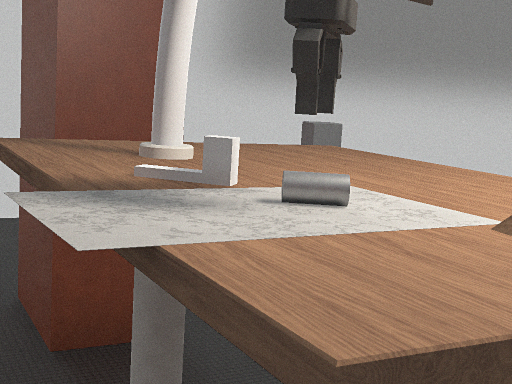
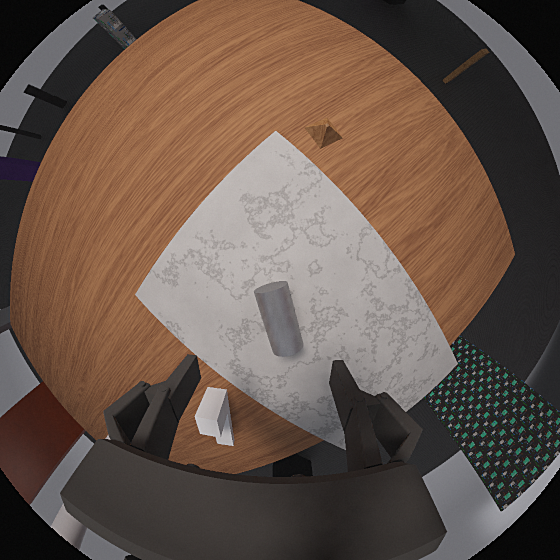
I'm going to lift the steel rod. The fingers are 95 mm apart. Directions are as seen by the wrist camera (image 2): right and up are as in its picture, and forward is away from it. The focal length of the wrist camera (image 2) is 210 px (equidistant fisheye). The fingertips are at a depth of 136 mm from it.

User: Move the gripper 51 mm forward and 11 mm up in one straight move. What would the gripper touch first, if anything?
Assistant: Nothing

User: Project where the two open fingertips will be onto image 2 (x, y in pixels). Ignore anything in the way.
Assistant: (217, 335) and (319, 338)

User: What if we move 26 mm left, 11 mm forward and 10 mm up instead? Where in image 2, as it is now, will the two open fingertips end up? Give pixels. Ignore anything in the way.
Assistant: (173, 346) and (293, 355)

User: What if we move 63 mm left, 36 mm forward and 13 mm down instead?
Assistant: (156, 357) and (249, 369)

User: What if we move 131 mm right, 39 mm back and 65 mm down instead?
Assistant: (381, 460) and (468, 427)

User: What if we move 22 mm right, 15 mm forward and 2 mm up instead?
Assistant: (232, 360) and (353, 360)

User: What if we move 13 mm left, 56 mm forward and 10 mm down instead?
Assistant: (208, 353) and (304, 357)

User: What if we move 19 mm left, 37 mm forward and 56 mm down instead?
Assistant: (201, 401) and (298, 408)

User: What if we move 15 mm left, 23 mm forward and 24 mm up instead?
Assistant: (190, 328) and (307, 334)

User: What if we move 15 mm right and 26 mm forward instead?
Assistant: (226, 356) and (340, 358)
